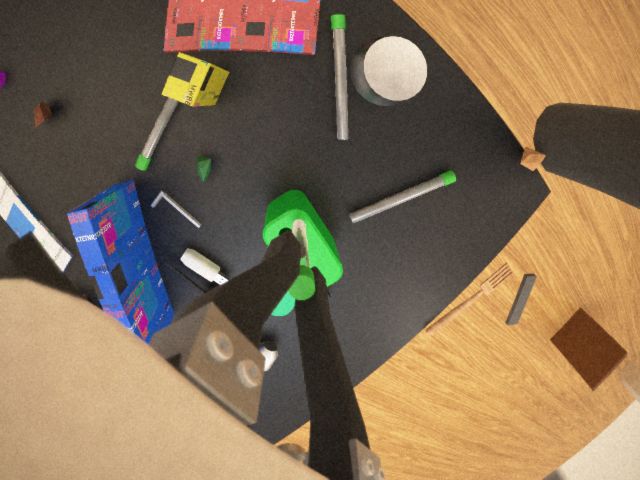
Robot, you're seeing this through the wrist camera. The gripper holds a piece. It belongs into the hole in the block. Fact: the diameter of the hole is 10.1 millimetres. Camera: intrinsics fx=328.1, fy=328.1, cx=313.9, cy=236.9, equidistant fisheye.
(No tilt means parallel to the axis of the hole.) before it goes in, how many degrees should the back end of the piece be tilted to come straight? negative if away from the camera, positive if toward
-7°
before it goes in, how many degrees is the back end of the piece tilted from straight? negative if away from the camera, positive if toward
+7°
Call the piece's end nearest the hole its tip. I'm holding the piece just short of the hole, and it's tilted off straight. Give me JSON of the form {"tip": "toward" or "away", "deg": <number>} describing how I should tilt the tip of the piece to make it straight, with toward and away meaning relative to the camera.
{"tip": "toward", "deg": 7}
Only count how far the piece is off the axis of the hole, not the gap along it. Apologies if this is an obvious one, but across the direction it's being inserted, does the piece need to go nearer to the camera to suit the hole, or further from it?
further
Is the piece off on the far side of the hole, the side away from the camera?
No
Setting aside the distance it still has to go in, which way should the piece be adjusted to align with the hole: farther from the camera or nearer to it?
Farther
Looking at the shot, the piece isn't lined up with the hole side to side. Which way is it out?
Right
